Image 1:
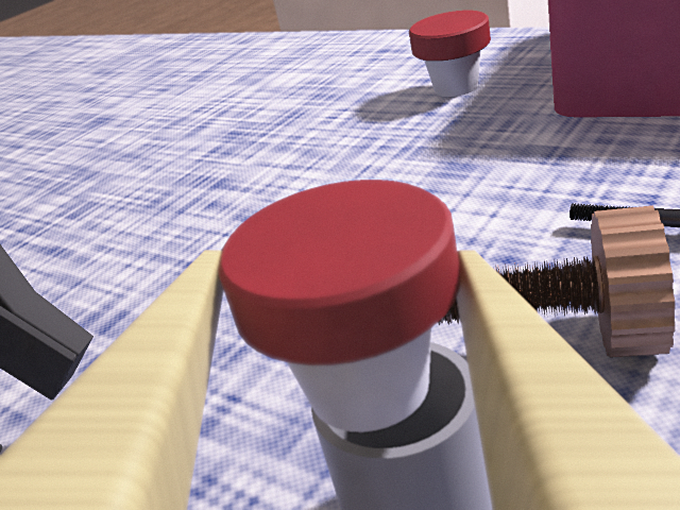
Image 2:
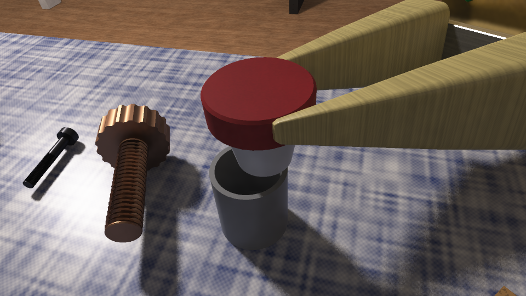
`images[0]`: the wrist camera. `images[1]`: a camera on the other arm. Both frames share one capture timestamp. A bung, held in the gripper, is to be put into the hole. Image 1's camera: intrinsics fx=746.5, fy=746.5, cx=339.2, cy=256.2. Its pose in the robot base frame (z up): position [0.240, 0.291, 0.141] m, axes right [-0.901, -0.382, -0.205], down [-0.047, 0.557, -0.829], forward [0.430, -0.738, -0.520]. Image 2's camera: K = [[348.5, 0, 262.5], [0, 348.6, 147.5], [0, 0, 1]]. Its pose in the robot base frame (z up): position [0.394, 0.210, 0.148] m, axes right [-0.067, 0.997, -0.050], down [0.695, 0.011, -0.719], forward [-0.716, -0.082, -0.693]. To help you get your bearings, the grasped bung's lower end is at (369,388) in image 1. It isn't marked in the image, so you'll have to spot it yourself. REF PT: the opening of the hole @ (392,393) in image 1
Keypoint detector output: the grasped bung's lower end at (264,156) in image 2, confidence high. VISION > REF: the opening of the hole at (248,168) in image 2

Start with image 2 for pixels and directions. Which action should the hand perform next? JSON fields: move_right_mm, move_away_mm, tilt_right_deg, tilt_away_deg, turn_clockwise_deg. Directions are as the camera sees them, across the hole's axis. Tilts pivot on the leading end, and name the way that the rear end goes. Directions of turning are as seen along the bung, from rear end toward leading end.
{"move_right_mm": -7.2, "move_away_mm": 1.8, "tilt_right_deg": 1, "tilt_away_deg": 0, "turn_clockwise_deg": 0}
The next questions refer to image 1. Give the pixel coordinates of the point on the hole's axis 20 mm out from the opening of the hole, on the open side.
(374,314)
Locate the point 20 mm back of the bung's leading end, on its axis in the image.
(348,302)
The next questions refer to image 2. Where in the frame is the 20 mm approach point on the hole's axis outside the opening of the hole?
(244,133)
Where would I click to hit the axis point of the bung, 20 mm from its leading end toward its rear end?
(261,118)
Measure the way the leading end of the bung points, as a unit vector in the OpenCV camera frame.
[0.07, 0.72, 0.69]
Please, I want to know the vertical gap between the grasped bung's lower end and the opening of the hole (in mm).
8.2 mm
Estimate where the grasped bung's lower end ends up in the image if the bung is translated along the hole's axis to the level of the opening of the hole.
(265,169)
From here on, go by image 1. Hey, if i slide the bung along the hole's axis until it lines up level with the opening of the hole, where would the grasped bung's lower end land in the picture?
(376,419)
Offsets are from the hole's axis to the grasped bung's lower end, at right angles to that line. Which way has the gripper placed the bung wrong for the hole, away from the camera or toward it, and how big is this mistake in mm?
Toward the camera, 6.1 mm.
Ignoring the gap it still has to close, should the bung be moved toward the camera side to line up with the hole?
No
